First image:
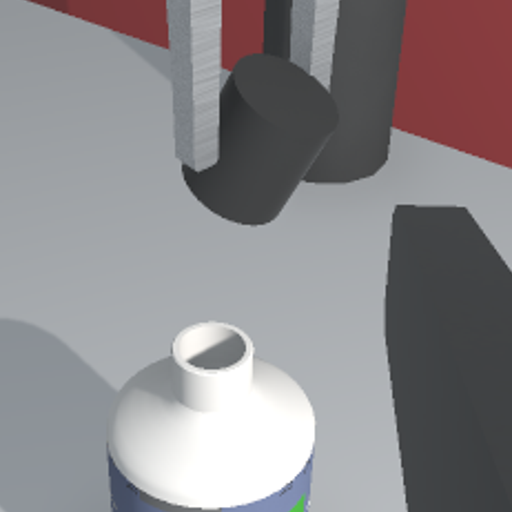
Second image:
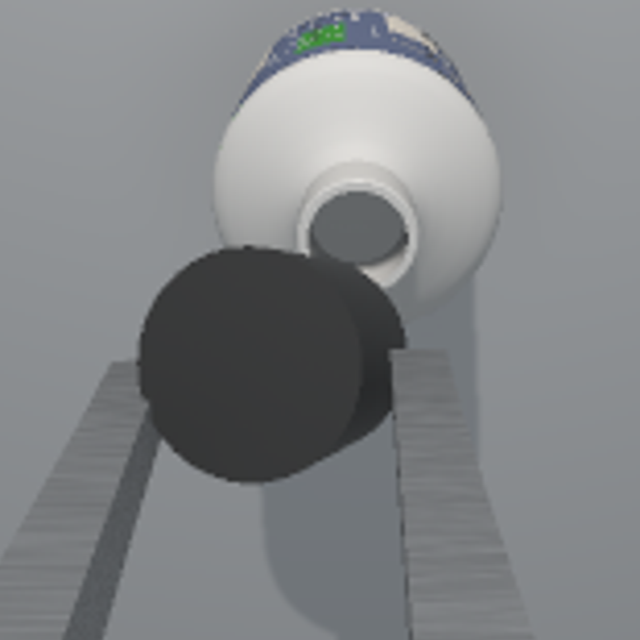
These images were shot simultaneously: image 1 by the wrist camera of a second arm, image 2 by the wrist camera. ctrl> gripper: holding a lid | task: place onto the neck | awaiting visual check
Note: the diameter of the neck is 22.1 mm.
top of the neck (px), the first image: (212,347)
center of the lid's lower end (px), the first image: (232,184)
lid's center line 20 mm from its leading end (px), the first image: (267,126)
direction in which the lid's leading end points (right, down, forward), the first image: [-0.46, 0.62, 0.64]
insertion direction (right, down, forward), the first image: [-0.06, 0.79, 0.61]
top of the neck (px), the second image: (357,239)
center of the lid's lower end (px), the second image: (312,354)
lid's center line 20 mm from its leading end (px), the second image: (271,361)
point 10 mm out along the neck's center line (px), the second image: (358,258)
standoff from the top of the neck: 48 mm
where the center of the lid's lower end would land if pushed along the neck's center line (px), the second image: (321,244)
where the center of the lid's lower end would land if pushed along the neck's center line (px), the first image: (229,335)
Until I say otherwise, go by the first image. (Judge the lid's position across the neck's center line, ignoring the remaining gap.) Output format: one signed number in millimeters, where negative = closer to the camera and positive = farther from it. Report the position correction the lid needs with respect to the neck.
-5
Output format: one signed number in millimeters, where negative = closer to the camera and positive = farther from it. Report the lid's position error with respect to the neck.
5
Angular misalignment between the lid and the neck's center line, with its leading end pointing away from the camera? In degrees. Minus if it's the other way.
9
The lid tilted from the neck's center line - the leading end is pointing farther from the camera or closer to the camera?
farther
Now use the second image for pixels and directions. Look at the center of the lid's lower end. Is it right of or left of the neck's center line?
left
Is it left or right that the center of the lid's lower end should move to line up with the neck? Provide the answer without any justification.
right
